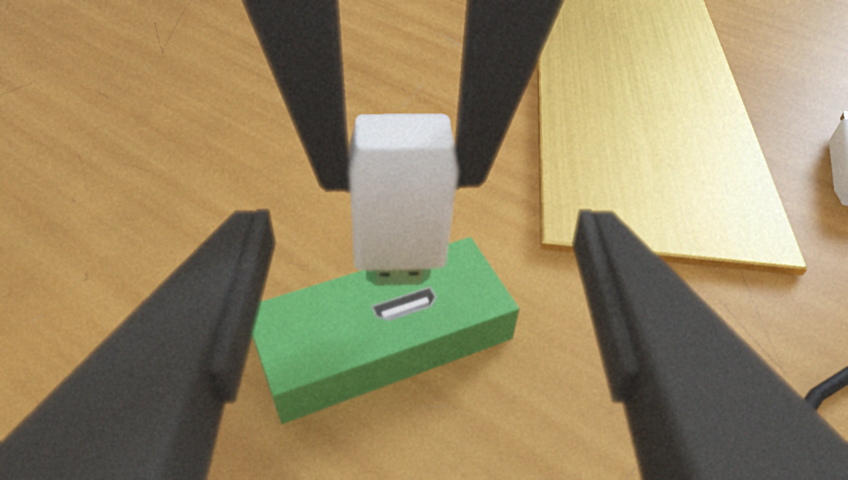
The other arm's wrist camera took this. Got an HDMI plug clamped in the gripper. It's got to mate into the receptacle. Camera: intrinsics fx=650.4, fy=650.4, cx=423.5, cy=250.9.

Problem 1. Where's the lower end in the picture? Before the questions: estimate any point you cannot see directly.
[398, 277]

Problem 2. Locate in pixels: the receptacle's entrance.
[405, 304]

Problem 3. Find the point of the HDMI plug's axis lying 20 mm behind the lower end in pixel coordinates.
[400, 215]

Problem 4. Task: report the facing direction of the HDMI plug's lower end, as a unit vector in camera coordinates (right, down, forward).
[-0.05, 0.64, 0.77]

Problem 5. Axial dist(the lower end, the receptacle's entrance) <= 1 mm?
No

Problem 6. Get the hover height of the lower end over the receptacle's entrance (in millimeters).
9

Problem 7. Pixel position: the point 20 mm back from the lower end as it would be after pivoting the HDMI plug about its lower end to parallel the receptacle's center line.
[398, 212]

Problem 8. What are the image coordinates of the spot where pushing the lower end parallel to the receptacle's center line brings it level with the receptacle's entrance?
[398, 303]

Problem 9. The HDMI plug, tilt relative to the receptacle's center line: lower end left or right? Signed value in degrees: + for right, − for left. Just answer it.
-1

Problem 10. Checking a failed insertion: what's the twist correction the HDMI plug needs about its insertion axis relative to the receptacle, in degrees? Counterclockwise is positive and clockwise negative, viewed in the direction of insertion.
20°

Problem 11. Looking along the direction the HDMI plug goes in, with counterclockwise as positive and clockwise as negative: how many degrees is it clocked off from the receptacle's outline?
-20°

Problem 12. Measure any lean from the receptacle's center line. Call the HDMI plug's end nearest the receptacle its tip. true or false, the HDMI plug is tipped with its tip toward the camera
false

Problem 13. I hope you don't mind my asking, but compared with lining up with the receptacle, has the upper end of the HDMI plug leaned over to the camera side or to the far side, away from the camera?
Camera side
